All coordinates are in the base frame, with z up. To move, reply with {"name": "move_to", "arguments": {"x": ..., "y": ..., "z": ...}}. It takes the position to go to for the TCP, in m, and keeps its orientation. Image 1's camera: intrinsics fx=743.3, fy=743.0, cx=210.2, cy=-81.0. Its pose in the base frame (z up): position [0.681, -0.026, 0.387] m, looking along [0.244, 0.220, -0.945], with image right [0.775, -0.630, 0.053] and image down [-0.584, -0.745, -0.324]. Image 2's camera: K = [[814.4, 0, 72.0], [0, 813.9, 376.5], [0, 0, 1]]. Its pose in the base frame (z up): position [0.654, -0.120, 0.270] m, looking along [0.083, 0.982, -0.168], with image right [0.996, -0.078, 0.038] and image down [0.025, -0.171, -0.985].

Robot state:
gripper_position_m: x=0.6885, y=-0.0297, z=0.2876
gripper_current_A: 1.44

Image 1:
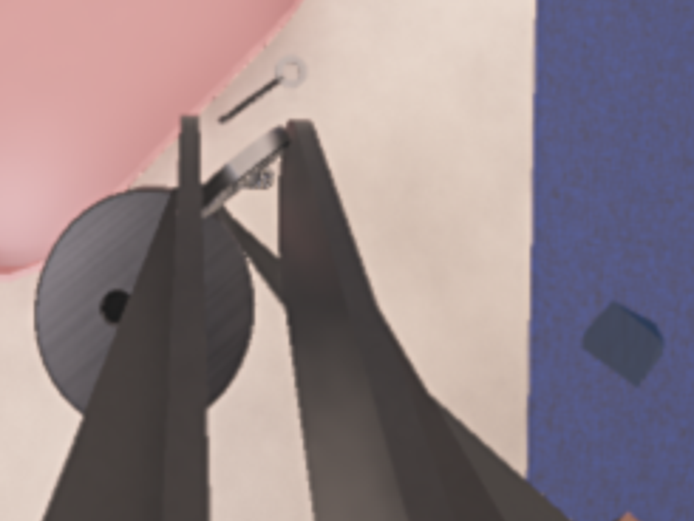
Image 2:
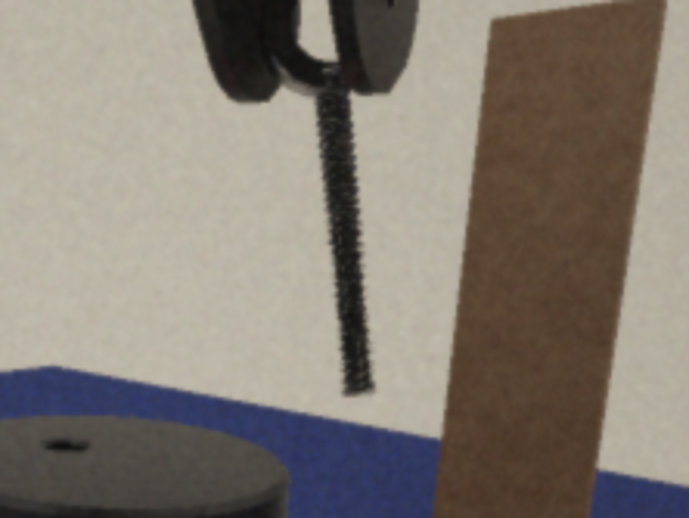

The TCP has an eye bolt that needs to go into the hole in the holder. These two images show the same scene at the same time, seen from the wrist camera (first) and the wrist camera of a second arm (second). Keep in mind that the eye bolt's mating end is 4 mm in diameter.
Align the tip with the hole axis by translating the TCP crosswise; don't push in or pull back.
{"name": "move_to", "arguments": {"x": 0.6568, "y": -0.0303, "z": 0.2876}}
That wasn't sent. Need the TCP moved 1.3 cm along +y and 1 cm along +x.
{"name": "move_to", "arguments": {"x": 0.6985, "y": -0.0167, "z": 0.2876}}
